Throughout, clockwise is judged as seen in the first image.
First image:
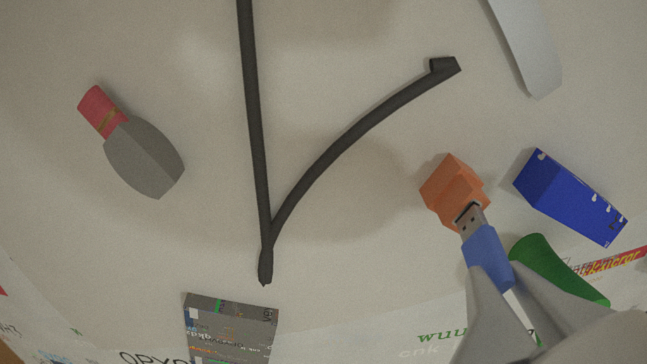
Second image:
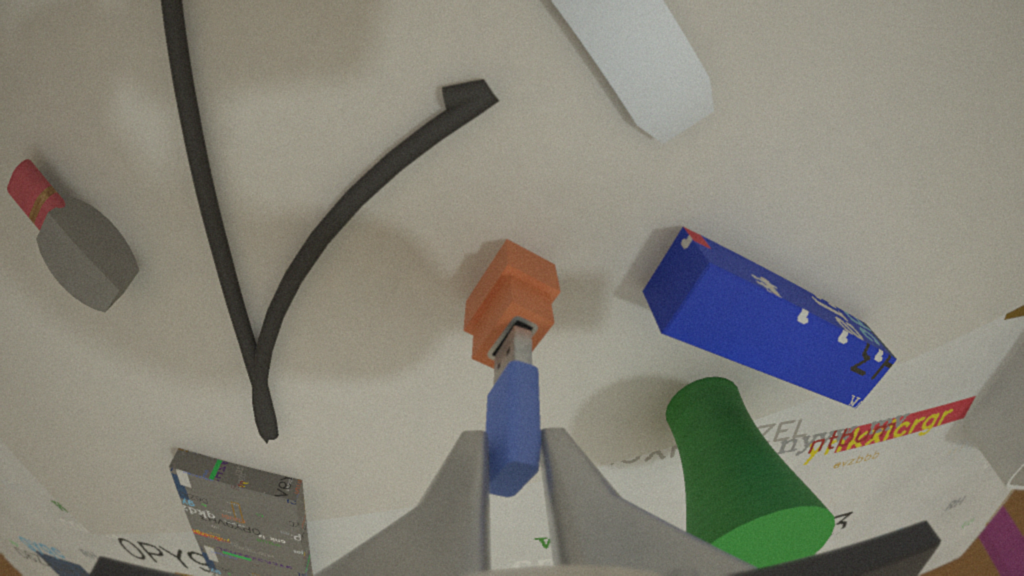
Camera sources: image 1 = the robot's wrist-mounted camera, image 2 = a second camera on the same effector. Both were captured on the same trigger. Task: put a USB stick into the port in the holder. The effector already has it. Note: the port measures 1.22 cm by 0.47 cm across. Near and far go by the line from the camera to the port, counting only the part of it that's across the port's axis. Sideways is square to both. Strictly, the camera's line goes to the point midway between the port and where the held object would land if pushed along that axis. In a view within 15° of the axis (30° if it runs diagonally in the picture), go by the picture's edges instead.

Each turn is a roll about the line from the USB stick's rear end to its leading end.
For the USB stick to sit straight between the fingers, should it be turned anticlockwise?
yes
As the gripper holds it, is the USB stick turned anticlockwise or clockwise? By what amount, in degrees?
clockwise, 24°
